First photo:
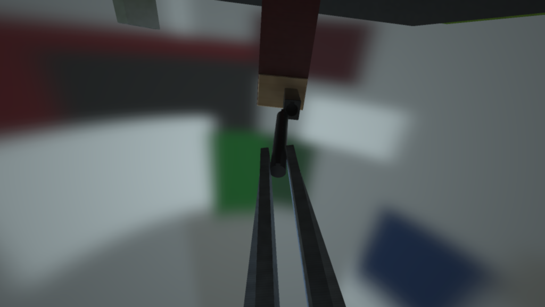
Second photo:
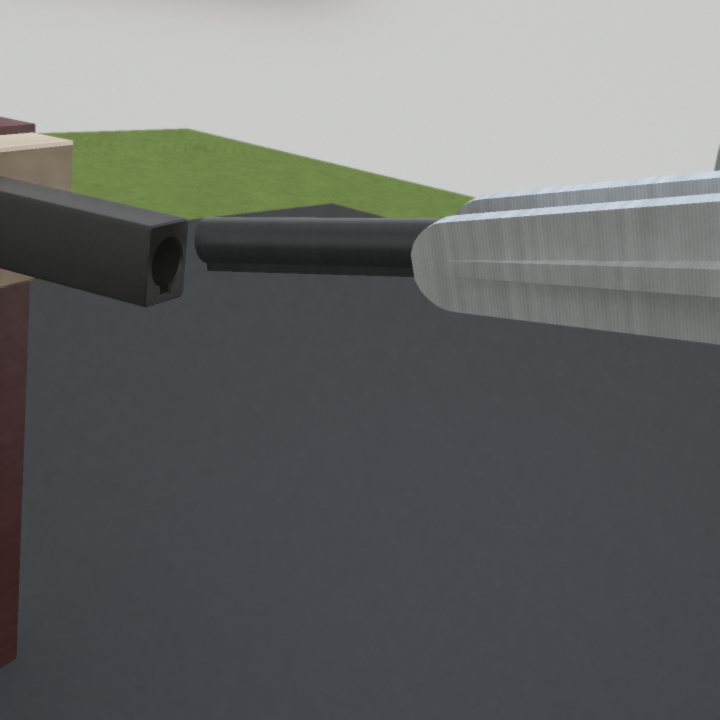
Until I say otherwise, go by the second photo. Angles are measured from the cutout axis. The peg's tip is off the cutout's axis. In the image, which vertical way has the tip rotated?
Down
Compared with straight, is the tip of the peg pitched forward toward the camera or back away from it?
The tip is pitched back away from the camera.
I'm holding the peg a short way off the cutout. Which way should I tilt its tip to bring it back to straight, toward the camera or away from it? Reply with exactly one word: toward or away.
toward
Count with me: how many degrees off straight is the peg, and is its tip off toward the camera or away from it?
2 degrees, away from the camera.
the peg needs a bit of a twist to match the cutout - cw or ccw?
cw
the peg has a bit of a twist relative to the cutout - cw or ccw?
ccw
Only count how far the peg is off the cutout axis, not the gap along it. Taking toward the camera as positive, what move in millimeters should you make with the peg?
5.9 mm
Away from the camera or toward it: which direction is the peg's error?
Away from the camera.
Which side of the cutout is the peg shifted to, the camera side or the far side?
The far side, 5.9 mm.
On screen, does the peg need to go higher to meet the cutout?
No
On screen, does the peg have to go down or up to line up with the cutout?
Down
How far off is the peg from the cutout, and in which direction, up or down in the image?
6.6 mm up
